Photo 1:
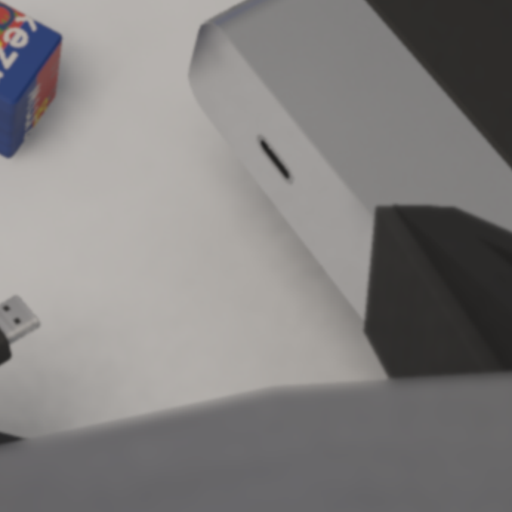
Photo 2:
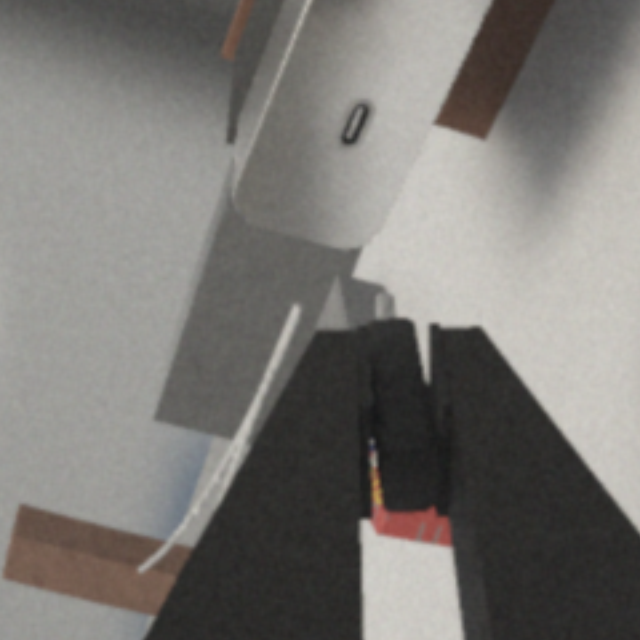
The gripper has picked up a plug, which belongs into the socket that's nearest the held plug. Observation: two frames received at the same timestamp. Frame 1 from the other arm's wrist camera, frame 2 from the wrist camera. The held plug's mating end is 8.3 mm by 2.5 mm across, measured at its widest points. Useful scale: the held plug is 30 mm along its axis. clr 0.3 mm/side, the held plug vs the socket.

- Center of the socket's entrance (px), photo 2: x=355, y=124
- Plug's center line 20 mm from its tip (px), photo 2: x=400, y=418
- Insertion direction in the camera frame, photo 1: [0.86, -0.42, 0.27]
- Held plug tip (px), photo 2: x=384, y=315
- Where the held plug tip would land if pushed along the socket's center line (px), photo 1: x=281, y=167
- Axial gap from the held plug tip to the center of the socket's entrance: 55.3 mm
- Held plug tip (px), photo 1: x=28, y=310
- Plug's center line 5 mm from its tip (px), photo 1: x=4, y=324
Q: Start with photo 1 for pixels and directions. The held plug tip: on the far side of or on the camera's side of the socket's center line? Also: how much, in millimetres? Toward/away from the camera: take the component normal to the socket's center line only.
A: 0.7 mm to the camera's side
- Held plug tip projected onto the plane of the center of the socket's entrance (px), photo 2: x=358, y=115
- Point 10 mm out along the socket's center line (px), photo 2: x=358, y=153
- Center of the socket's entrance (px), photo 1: x=275, y=159
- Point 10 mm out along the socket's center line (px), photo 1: x=231, y=183
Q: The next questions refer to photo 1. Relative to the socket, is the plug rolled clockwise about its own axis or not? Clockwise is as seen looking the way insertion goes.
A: No
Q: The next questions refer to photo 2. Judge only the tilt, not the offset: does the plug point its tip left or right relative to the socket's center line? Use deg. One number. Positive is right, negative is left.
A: -0.5
